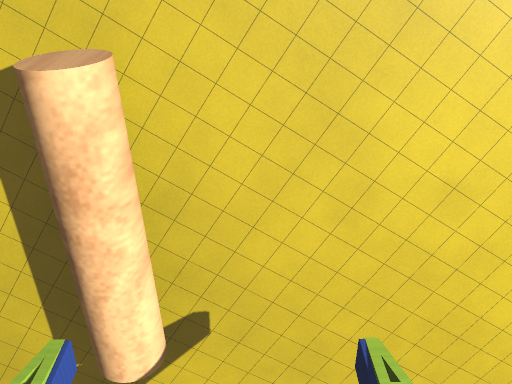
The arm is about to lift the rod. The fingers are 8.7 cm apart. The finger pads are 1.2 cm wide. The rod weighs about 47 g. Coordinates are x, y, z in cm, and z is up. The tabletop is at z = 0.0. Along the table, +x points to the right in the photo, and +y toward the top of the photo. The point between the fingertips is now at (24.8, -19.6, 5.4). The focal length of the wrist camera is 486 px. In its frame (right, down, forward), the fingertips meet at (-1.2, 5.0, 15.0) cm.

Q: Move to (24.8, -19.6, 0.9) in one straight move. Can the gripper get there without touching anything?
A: No.

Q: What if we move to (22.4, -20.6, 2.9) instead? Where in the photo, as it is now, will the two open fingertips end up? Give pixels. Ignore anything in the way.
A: (33, 323) and (273, 322)

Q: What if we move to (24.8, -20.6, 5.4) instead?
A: (80, 376) and (353, 374)
